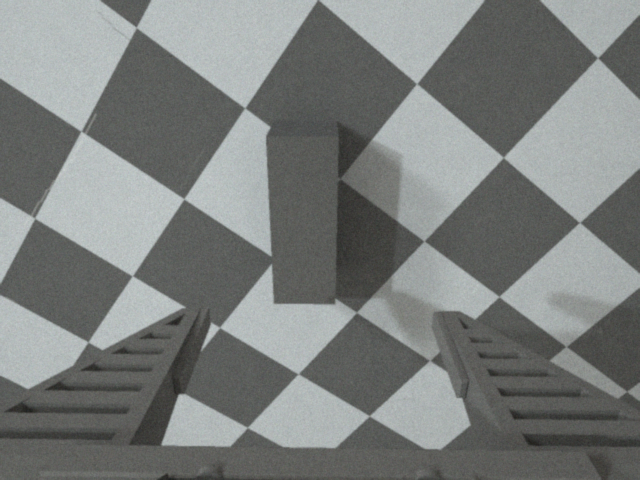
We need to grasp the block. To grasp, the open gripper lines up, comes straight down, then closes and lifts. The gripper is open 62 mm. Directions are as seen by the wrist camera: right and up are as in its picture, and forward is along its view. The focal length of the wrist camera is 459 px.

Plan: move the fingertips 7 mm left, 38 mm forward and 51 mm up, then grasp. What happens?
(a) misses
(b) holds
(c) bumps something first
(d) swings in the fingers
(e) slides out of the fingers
b

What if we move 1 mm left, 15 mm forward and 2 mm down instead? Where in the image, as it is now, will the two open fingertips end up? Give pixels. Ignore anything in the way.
(219, 314) and (417, 316)

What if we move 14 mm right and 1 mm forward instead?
(261, 315) and (481, 318)

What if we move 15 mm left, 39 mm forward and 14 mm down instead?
(196, 337) and (366, 339)

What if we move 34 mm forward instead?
(233, 300) and (408, 302)

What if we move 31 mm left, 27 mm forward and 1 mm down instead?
(136, 307) and (319, 309)

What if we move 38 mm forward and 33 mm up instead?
(235, 207) and (406, 209)

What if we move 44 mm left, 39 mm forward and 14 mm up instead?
(114, 259) and (284, 261)
